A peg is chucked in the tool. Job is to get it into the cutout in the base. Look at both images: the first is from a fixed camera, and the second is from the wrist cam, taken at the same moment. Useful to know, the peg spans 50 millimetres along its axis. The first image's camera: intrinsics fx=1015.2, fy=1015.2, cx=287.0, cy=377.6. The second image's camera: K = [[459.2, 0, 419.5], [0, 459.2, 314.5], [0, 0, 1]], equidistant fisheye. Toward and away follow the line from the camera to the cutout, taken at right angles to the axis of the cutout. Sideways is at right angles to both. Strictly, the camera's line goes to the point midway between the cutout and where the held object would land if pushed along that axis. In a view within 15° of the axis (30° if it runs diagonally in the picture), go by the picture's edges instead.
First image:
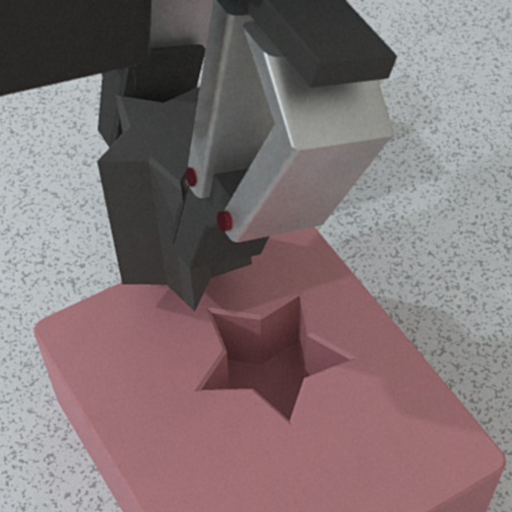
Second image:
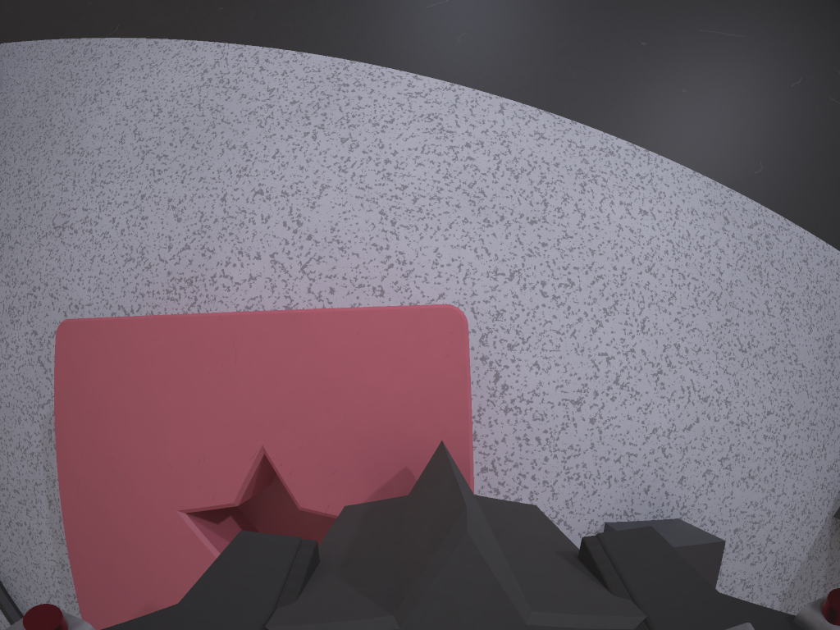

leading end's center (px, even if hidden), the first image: [184, 260]
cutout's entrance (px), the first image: [270, 352]
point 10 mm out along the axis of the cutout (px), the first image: [270, 331]
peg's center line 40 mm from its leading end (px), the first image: [172, 158]
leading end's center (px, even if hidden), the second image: [440, 535]
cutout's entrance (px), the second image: [270, 551]
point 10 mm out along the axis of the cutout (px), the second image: [254, 567]
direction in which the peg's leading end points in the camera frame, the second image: [0.00, 0.15, 0.99]
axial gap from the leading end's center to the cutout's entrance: 5.6 mm
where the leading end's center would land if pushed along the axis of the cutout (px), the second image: [439, 527]
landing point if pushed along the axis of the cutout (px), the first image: [186, 272]
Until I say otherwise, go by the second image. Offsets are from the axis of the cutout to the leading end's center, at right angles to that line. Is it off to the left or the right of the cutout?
right
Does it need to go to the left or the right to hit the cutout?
left
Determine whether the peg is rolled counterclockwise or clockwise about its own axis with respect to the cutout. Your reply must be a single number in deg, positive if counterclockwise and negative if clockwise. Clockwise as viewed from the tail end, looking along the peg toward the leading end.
-2
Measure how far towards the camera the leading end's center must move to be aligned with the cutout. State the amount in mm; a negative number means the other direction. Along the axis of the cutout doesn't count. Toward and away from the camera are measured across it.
-21.1
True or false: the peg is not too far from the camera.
True
